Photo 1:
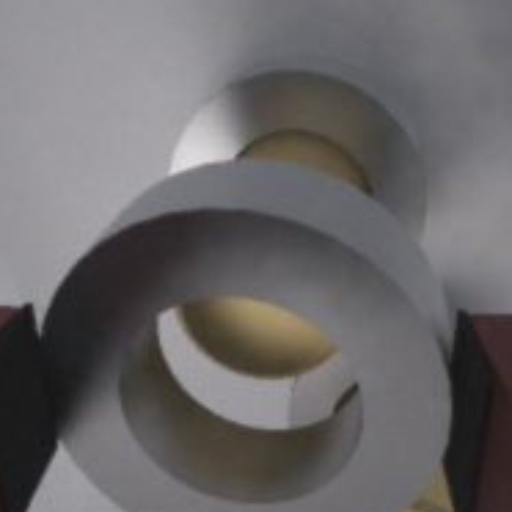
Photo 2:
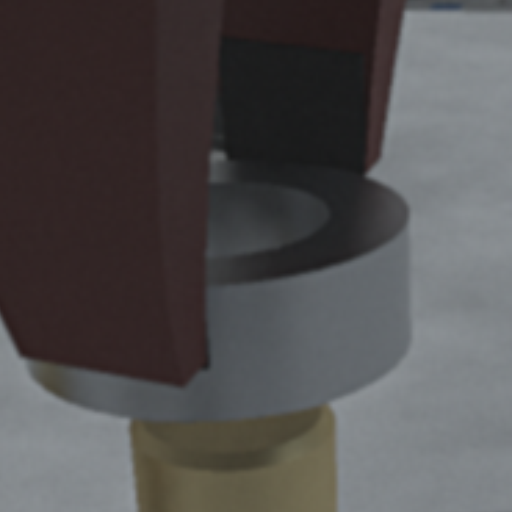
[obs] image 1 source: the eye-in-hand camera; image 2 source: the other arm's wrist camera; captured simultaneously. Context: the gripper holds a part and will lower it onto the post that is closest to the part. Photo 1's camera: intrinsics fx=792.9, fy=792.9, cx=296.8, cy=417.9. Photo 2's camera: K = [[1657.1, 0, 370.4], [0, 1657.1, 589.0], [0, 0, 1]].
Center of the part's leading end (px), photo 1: (264, 341)
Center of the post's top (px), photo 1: (260, 305)
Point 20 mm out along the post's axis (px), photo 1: (231, 384)
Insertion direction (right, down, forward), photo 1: [0.12, -0.55, 0.82]
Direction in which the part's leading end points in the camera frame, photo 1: [0.14, -0.57, 0.81]
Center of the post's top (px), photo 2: (232, 410)
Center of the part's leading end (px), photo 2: (219, 343)
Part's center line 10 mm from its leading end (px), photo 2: (213, 258)
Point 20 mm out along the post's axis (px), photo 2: (222, 249)
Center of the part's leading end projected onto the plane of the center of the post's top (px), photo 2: (224, 417)
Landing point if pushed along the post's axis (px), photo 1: (275, 306)
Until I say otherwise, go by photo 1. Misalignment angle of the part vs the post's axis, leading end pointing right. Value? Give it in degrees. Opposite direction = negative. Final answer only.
+1
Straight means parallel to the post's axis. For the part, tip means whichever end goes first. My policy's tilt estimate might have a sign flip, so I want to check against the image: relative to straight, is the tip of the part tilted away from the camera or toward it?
The tip is tilted toward the camera.
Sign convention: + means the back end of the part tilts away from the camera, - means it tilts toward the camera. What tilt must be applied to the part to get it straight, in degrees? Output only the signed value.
-2
